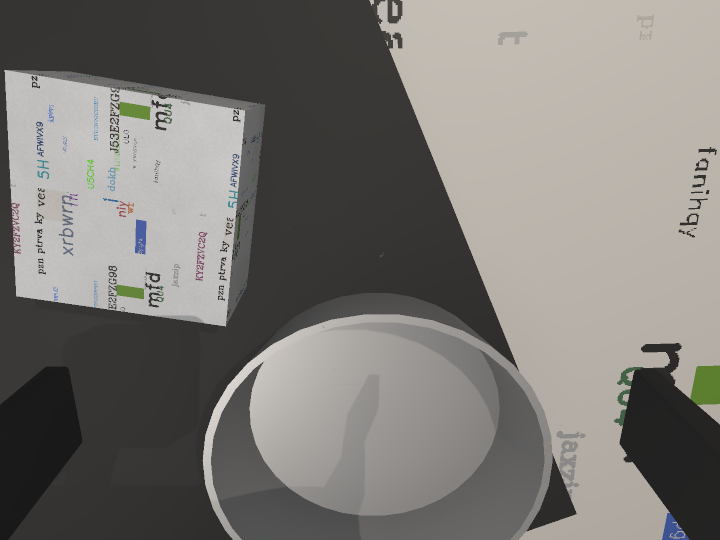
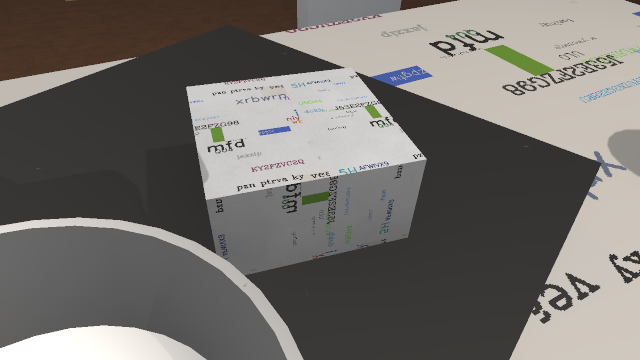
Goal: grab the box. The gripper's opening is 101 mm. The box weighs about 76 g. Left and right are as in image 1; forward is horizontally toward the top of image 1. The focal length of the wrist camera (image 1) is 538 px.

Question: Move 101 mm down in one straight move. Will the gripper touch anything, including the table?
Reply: No

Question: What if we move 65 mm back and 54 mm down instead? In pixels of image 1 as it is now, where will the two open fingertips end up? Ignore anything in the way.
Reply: (196, 482) and (513, 483)
